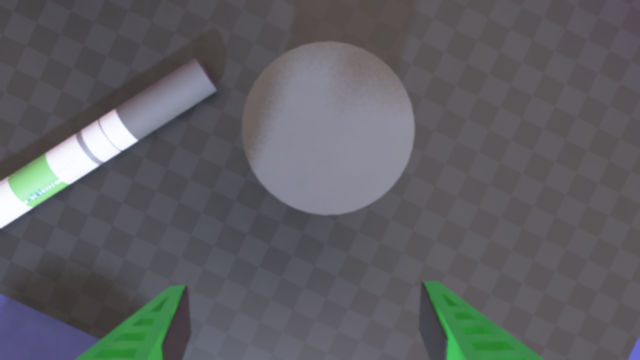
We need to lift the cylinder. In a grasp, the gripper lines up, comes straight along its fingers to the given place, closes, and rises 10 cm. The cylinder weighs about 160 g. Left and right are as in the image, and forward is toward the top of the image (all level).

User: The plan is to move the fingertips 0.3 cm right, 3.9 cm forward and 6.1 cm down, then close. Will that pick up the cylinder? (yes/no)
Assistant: yes
